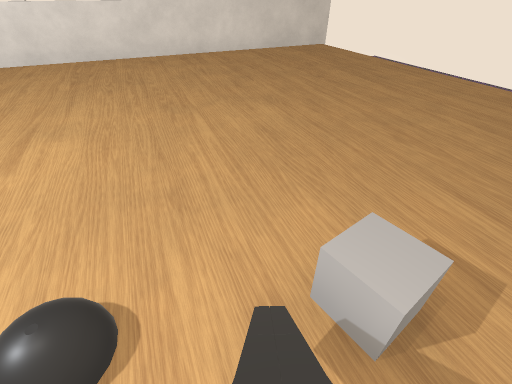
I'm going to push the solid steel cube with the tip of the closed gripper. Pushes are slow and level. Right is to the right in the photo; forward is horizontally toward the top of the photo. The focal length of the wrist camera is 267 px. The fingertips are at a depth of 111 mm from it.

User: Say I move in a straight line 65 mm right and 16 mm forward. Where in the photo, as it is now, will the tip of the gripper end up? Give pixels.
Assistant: (407, 289)

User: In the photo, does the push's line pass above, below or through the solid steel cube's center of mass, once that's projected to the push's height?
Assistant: Below it

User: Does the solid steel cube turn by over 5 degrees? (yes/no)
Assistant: yes

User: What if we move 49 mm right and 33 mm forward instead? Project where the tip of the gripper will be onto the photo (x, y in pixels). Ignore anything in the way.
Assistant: (361, 259)

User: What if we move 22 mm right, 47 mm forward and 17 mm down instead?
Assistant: (303, 259)

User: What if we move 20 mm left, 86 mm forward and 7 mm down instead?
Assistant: (235, 203)

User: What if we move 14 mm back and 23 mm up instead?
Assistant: (273, 328)

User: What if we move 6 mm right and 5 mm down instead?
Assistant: (284, 328)
